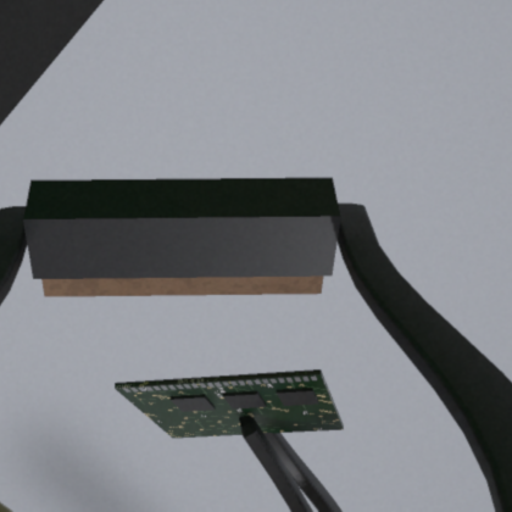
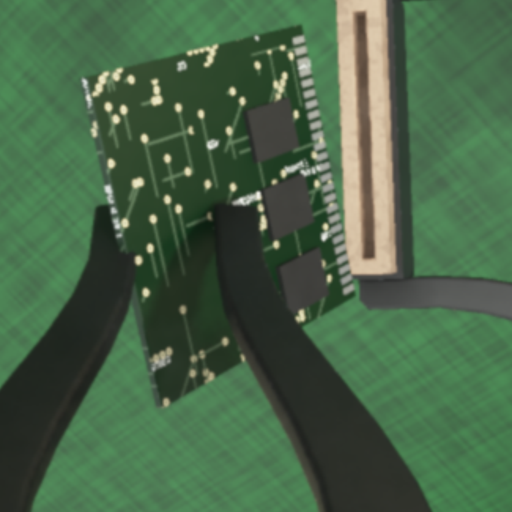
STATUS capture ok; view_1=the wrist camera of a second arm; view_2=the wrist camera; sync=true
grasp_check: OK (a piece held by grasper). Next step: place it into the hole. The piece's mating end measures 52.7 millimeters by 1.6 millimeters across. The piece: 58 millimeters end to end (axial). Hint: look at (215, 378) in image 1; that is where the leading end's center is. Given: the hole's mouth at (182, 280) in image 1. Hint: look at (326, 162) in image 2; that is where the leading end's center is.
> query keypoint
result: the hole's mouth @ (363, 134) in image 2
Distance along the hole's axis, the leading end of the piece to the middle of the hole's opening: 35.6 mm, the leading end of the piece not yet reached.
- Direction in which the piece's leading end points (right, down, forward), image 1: [-0.24, -0.44, -0.87]
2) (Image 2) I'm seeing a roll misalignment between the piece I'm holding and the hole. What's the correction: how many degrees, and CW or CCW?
4.0° CW
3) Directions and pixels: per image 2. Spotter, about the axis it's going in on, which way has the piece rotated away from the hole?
Counterclockwise
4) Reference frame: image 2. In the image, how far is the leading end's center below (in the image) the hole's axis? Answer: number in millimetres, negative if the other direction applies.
8
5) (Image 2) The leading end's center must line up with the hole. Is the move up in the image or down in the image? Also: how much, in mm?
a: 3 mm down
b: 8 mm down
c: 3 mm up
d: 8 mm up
d
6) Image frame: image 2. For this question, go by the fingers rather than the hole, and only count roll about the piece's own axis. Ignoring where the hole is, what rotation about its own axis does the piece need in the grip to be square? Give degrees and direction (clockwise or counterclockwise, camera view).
16.5° clockwise
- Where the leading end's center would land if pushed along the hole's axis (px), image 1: (217, 278)
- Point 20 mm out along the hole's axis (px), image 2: (344, 127)
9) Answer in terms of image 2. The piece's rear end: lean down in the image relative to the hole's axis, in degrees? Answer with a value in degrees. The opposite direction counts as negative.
15.0
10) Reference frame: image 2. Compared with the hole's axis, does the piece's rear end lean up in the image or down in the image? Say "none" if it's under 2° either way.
Down
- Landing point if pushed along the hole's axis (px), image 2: (362, 170)
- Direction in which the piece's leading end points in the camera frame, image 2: [0.64, -0.26, 0.73]
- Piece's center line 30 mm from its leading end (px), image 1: (238, 409)
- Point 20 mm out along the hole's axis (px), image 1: (183, 339)
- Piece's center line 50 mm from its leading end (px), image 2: (154, 233)
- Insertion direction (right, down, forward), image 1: [0.00, -0.75, -0.66]
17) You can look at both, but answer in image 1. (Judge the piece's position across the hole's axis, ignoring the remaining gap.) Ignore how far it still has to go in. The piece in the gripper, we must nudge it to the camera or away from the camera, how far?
To the camera, 1 mm.
